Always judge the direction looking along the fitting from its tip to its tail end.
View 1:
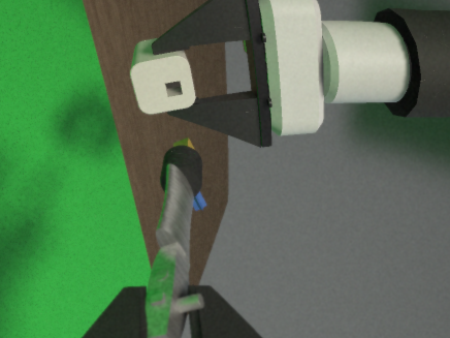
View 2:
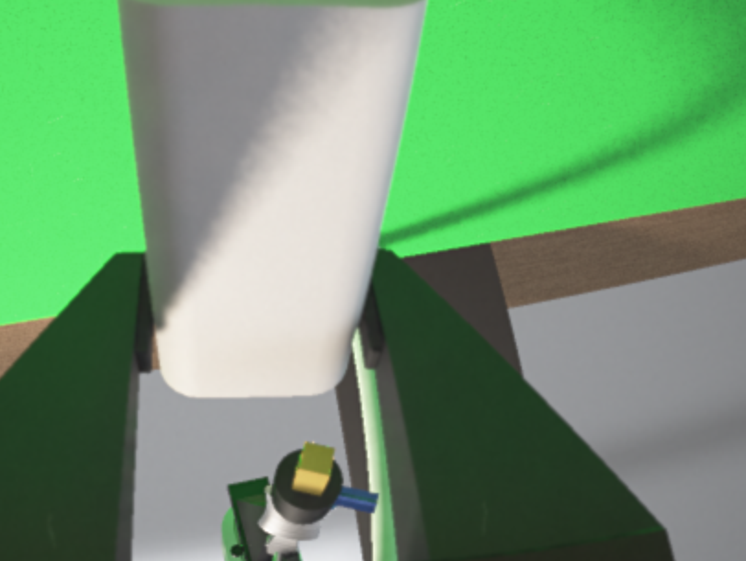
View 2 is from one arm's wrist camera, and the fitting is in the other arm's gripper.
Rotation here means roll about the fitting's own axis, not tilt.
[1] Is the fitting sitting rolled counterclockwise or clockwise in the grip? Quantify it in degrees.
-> Clockwise, 28°
